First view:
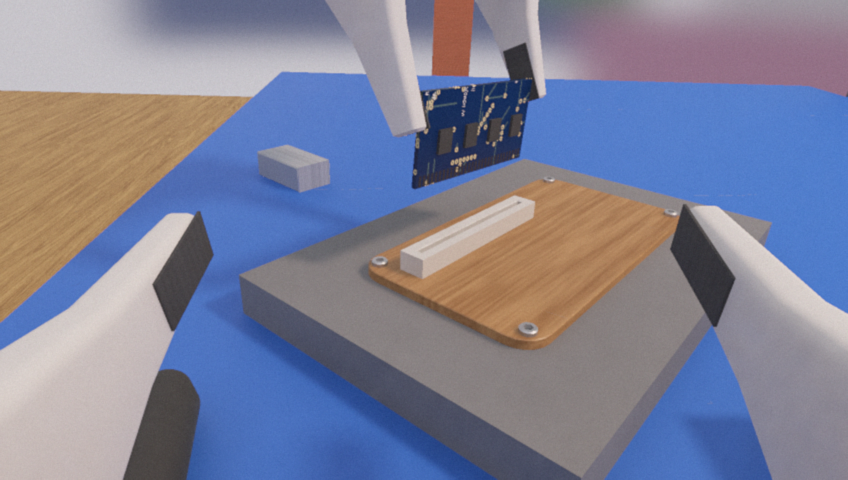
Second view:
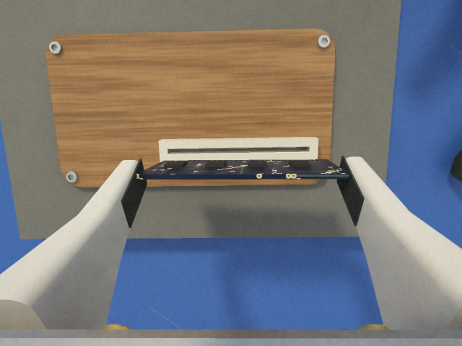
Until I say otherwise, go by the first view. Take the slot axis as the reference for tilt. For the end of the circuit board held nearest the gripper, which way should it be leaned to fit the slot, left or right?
left
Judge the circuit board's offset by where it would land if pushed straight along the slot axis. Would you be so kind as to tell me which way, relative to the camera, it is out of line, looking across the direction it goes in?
Toward the camera
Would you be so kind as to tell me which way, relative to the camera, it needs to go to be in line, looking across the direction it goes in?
Away from the camera
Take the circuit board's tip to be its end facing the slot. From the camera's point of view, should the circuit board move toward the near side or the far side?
Toward the far side.
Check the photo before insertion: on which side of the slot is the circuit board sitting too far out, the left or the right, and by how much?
The left, 2.7 mm
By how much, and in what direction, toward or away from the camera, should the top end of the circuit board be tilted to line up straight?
2° toward the camera
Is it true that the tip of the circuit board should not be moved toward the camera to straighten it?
Yes
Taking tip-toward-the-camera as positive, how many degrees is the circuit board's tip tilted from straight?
2 degrees
